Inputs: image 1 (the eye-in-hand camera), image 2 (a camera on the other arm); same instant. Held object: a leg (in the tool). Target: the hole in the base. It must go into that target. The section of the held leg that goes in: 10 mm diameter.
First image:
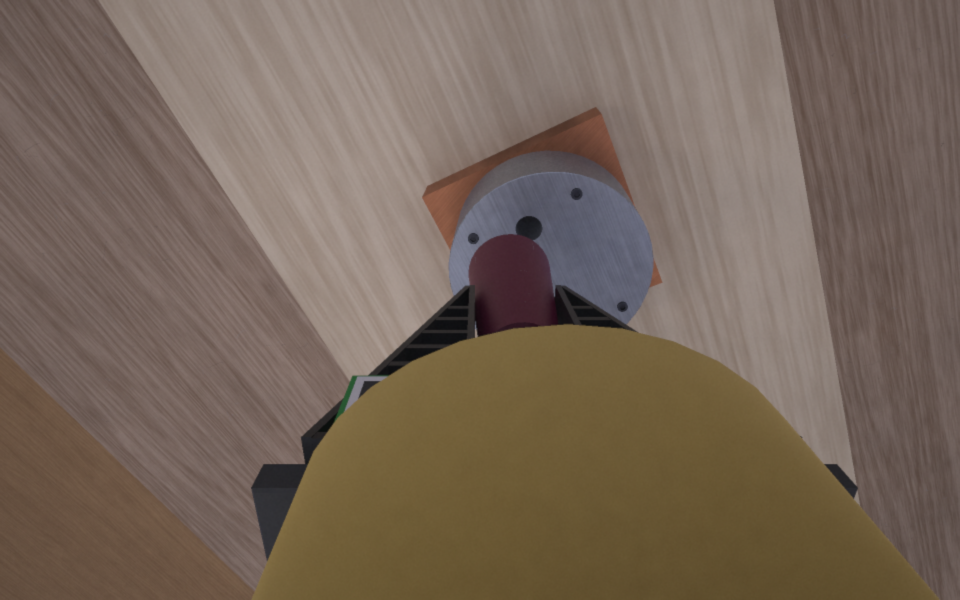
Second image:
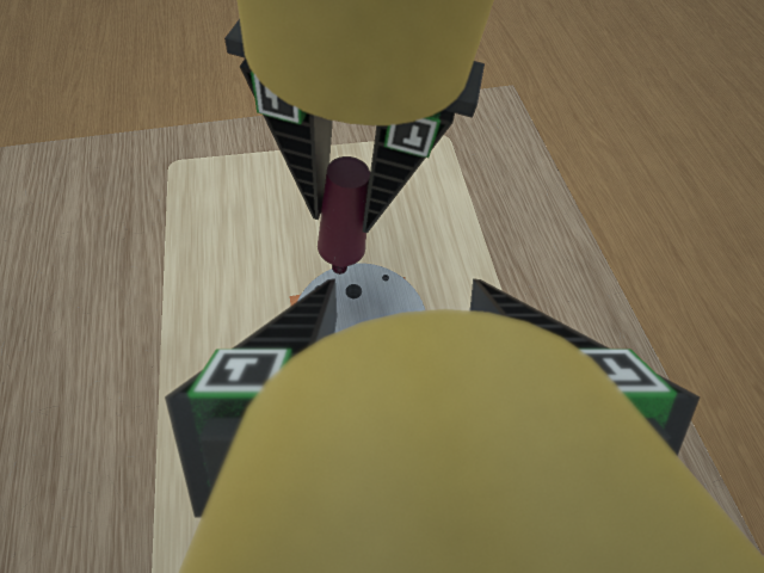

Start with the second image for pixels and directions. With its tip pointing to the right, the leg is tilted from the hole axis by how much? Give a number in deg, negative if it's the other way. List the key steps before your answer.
Tip at (339, 268)
50 mm back along its center line: (344, 216)
If it were straight, that would be at (337, 220)
The difference has a component of 7.5 px to the right
At about 1.92 px/mm, that's 7.5 / 1.92 = 3.9 mm
Its back end leans asin(3.9 / 50) = 4° that way, so its tip points to the left
So: -4
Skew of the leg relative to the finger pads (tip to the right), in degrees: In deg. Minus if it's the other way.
0
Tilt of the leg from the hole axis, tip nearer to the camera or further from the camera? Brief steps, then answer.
If it were straight, the leg would be seen about 29° from end-on
It's seen about 33° from end-on
Its back end leans 33 - 29 = 4° further from the camera, so its tip points nearer to the camera
So: nearer
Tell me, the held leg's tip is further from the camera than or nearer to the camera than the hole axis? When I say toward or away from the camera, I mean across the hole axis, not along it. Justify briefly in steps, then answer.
The second image: tip at (339, 268), hole at (353, 291)
The first image: tip at (505, 251), hole at (528, 228)
Let g be the gap along the axis, d the offset away from the second image's camera, and s the offset to the right in the second image
s ≈ -8.8 mm
In the second image it looks 14.6 mm out along the axis: 0.44 g + 0.9 d + 0.03 s = 14.6
In the first image it looks 8.0 mm out along the axis: 0.35 g - 0.92 d - 0.17 s = 8.0
Solving: g = 27.1 mm, d = 3.3 mm
So: further
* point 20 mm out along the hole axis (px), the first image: (530, 246)
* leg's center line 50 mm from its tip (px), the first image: (514, 305)
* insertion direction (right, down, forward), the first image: [0.06, -0.48, 0.88]
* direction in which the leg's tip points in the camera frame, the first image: [0.00, -0.41, 0.91]
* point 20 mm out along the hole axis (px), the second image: (353, 277)
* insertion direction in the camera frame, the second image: [-0.05, 0.44, 0.90]
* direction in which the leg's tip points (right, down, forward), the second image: [-0.12, 0.49, 0.86]
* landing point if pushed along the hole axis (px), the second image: (340, 287)
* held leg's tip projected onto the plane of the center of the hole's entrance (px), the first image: (506, 226)
